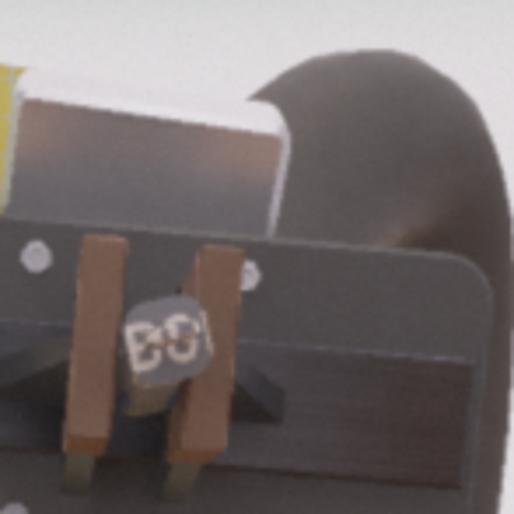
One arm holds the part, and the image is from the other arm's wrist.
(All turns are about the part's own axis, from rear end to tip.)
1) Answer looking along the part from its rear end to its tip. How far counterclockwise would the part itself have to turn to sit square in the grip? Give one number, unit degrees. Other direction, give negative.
17

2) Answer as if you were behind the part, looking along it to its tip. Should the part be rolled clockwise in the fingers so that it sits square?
no

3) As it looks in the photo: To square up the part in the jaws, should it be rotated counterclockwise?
no
